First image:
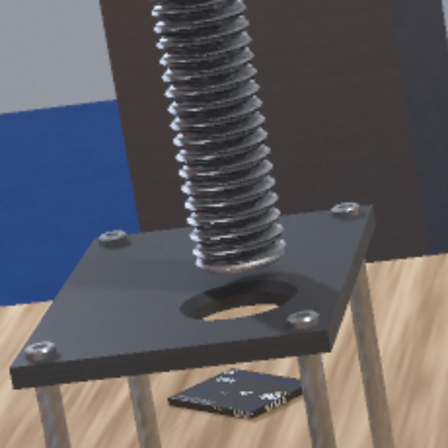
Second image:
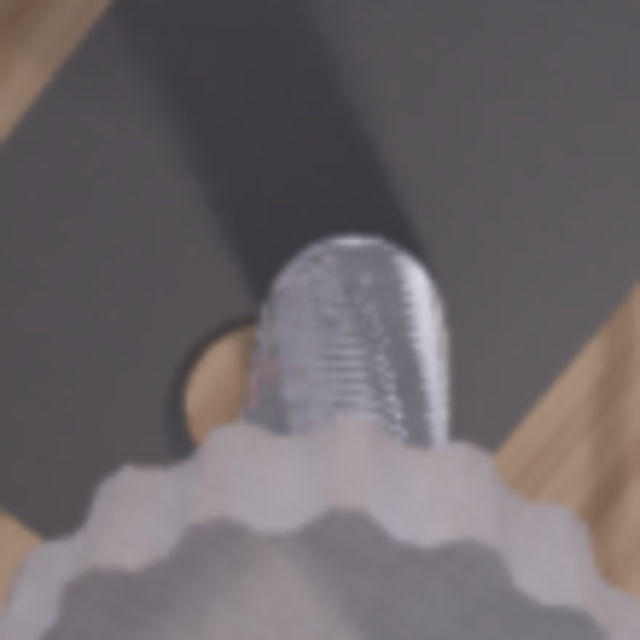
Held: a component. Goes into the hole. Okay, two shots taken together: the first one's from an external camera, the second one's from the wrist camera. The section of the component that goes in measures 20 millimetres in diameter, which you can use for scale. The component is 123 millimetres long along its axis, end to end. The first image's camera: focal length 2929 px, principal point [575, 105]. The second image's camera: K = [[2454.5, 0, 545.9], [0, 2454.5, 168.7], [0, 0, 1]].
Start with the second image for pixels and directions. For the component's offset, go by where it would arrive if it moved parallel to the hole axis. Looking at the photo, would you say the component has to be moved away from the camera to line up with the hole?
Yes
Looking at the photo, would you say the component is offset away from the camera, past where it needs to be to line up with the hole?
No
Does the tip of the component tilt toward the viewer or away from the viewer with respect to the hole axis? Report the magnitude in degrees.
0°
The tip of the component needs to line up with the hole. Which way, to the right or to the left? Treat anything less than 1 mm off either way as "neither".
Left
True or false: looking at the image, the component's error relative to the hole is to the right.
True
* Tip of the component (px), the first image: [241, 260]
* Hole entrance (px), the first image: [238, 299]
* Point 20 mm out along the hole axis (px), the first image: [222, 208]
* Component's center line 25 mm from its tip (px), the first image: [222, 148]
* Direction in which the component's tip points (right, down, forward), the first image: [0.13, 0.96, 0.24]
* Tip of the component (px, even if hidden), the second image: [353, 320]
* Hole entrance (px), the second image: [276, 417]
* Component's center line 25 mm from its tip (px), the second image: [347, 389]
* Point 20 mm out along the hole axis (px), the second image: [267, 478]
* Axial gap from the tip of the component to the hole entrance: 4.1 mm
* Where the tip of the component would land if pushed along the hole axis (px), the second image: [354, 310]
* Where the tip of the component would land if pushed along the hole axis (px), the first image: [244, 278]
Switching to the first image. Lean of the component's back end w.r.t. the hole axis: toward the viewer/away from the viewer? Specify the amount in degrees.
0°
